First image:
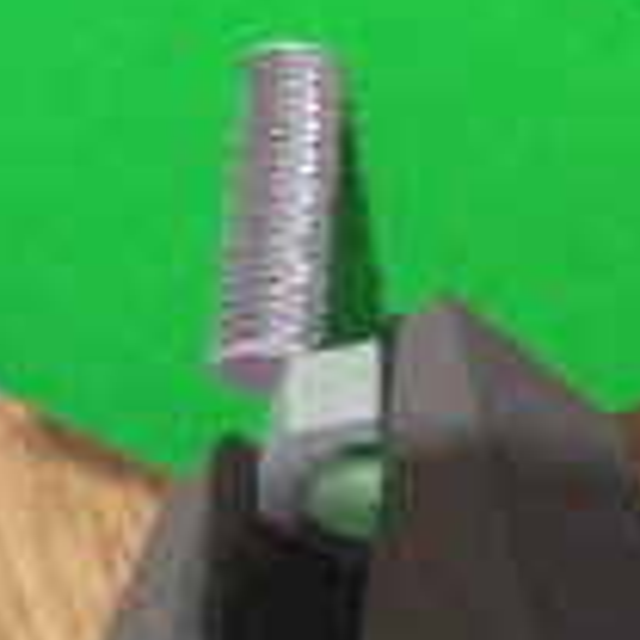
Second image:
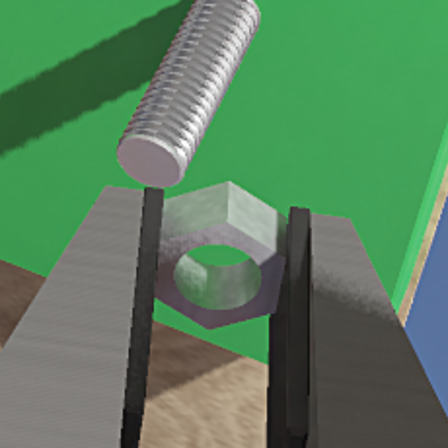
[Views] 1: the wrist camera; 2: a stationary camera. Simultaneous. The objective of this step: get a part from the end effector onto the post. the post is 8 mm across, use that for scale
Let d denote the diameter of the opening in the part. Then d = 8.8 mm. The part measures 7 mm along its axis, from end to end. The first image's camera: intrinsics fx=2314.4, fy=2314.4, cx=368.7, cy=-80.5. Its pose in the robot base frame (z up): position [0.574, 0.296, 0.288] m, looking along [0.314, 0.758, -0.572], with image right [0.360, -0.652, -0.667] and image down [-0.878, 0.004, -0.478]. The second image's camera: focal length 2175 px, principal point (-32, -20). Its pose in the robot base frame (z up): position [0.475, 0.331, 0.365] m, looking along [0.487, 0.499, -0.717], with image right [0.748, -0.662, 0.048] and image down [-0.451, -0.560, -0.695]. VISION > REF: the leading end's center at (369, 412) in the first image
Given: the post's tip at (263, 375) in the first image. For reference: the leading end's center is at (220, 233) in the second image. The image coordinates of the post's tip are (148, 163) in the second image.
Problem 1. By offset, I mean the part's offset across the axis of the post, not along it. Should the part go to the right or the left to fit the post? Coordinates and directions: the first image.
It should go to the left.

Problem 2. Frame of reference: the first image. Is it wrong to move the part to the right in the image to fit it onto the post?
Yes
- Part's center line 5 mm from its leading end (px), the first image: (370, 469)
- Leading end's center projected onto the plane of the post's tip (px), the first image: (374, 339)

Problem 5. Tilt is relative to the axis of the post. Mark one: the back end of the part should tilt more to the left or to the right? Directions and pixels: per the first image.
left
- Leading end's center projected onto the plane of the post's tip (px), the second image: (237, 198)
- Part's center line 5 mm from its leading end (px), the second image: (218, 265)
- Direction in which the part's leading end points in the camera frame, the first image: [-0.01, -0.56, 0.83]
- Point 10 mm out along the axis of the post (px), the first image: (249, 512)

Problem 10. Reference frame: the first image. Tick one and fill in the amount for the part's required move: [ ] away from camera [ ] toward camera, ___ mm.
Away from camera, 7 mm

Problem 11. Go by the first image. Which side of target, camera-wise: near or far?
Near.
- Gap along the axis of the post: 5 mm

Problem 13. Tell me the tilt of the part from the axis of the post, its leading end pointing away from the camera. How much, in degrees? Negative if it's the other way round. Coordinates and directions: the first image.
19

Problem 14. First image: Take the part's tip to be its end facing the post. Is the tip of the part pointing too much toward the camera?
No
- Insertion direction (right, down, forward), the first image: [0.06, -0.80, 0.59]
